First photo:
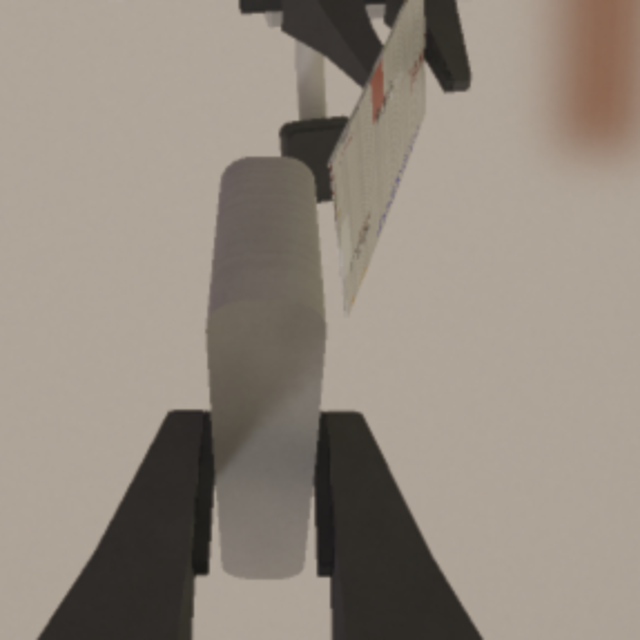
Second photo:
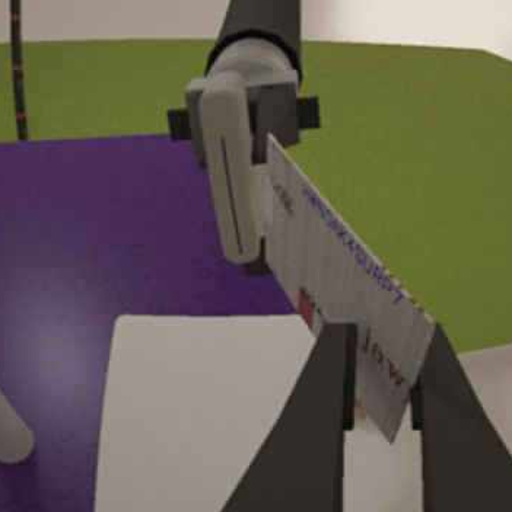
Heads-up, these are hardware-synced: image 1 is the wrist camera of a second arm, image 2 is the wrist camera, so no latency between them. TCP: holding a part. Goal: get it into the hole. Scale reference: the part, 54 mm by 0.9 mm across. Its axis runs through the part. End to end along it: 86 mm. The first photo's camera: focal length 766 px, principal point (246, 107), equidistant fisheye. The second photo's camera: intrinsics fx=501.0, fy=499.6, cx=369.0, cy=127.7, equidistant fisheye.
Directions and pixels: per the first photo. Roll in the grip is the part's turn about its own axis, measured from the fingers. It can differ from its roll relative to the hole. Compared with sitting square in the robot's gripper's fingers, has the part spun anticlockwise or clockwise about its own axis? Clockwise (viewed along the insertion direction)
clockwise

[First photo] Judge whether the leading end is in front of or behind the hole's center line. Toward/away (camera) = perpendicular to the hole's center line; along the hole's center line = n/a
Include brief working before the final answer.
The first photo: leading end at (339, 248), hole at (266, 298)
The second photo: leading end at (266, 202), hole at (231, 199)
Let g be the gap along the axis, d the offset away from the first photo's camera, and s the offset to the right in the first photo
s ≈ 15.7 mm
In the first photo it looks 11.6 mm out along the axis: 0.68 g - 0.73 d + 0.06 s = 11.6
In the second photo it looks -1.2 mm out along the axis: 0.46 g - 0.87 d - 0.2 s = -1.2
Solving: g = 30.7 mm, d = 14.0 mm
=> behind

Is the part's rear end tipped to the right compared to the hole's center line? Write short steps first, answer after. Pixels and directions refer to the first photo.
Leading end at (339, 248)
50 mm back along its center line: (395, 115)
If it were straight, that would be at (326, 137)
The difference has a component of 67.9 px to the right
At about 3.54 px/mm, that's 67.9 / 3.54 = 19.2 mm
Its rear end leans asin(19.2 / 50) = 23° that way, so its leading end points to the left
=> yes

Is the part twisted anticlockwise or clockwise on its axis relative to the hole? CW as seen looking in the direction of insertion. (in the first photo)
clockwise

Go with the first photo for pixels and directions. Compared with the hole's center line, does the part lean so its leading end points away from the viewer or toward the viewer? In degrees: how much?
away, 10°

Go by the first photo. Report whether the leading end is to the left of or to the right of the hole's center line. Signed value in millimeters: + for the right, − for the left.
15.7

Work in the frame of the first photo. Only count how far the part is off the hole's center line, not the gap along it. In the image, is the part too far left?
No
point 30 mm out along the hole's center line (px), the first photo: (267, 206)
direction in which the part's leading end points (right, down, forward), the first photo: [-0.39, 0.61, -0.69]
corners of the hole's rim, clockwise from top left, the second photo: (221, 140), (224, 139), (242, 251), (239, 252)
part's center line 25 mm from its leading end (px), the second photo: (297, 246)
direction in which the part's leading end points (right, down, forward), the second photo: [-0.53, -0.44, 0.73]
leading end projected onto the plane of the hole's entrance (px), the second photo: (268, 167)
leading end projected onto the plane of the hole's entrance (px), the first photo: (349, 344)

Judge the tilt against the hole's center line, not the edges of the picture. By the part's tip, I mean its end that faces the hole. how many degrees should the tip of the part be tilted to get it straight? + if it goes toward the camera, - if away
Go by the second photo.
-7°

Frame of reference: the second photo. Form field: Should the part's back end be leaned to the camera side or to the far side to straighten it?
The back end should be leaned 7° to the camera side.
